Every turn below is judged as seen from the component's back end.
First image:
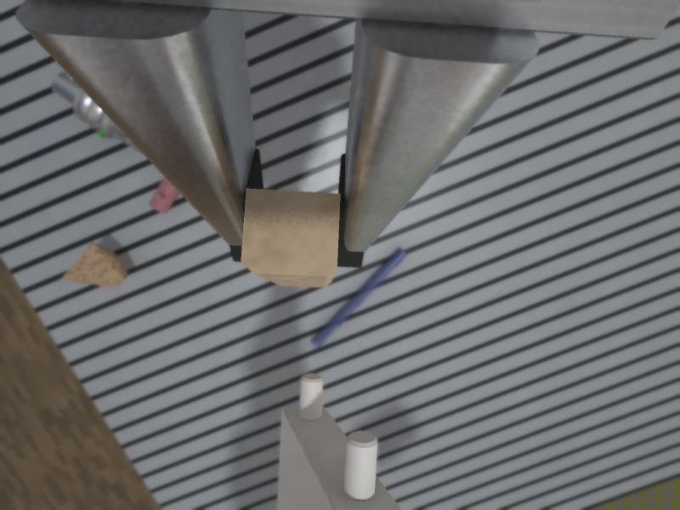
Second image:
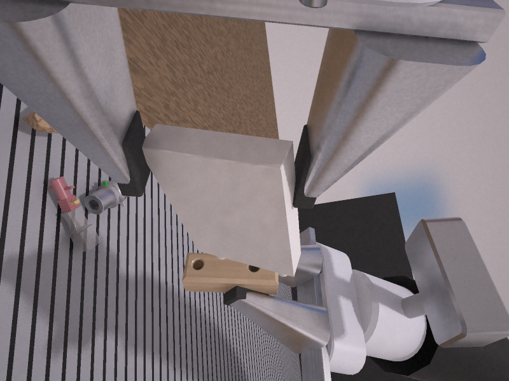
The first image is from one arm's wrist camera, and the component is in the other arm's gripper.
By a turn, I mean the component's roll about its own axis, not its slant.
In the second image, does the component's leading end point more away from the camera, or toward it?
away
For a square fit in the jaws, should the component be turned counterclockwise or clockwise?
counterclockwise
